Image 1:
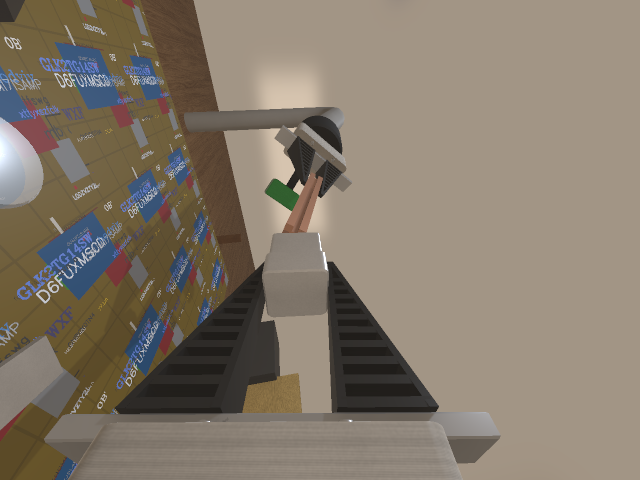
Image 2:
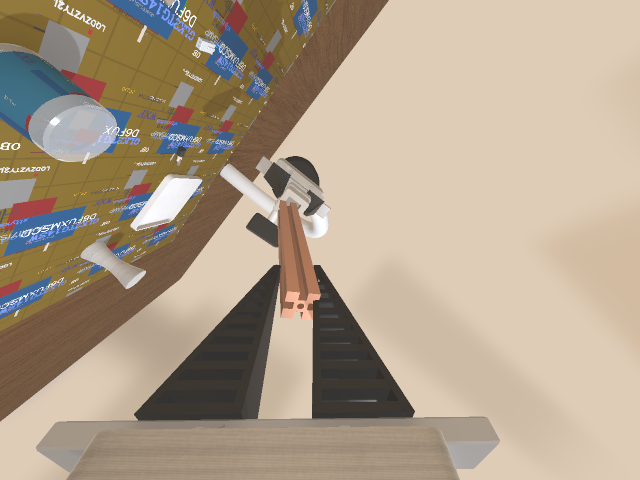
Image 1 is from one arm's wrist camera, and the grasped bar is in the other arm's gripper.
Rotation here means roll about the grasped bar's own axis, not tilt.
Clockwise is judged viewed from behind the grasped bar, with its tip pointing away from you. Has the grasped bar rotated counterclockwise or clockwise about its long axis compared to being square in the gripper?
clockwise

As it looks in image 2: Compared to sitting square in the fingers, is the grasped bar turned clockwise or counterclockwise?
clockwise

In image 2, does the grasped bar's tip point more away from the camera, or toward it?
away
